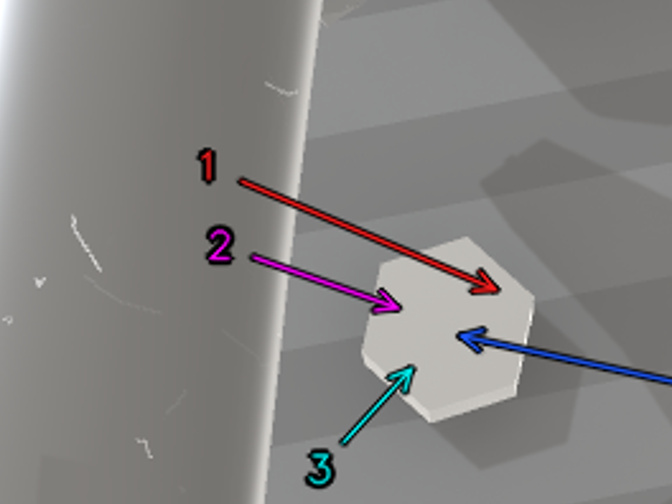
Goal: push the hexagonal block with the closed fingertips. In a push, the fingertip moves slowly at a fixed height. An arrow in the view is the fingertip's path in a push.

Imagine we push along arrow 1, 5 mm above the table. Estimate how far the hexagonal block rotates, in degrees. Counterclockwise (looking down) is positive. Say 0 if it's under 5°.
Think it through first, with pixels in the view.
The push goes from [241, 181] to [495, 289].
In the view, it goes mostly right.
The center of mass is at [448, 330].
The push's line passes above the center of mass.
Pushing right, above the center of mass, turns it clockwise.
Answer: -35
